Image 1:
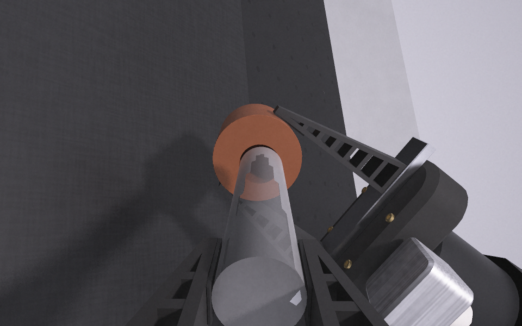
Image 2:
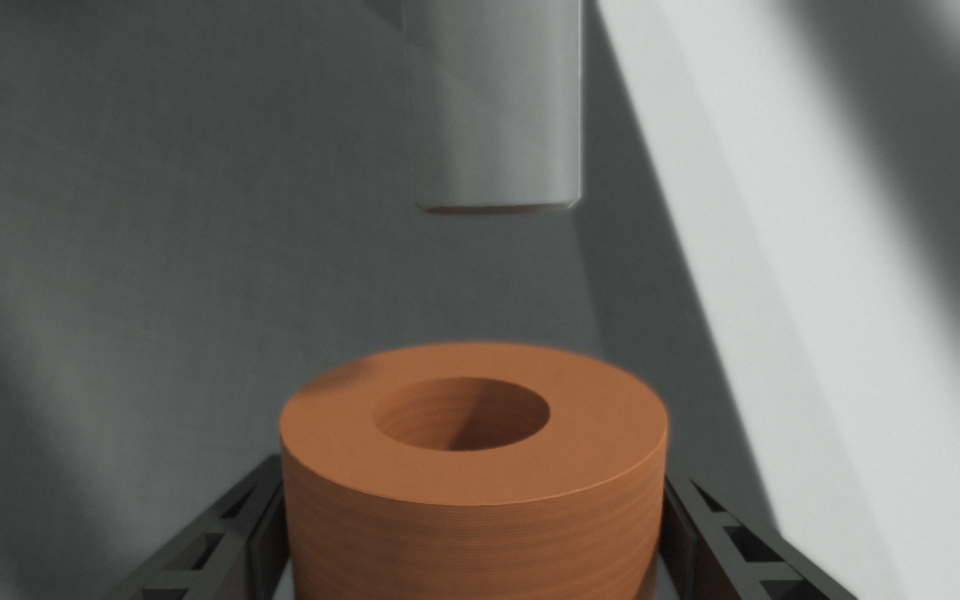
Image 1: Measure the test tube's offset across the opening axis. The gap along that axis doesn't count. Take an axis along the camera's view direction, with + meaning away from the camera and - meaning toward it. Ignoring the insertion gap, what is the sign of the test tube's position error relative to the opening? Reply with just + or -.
-

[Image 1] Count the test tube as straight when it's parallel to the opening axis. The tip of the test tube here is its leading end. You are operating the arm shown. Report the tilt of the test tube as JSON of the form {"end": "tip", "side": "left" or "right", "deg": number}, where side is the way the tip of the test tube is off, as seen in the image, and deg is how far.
{"end": "tip", "side": "right", "deg": 3}

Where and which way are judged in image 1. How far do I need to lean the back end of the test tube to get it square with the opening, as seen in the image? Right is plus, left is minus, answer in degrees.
3°

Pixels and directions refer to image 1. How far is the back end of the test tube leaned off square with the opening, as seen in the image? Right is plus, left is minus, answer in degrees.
-3°
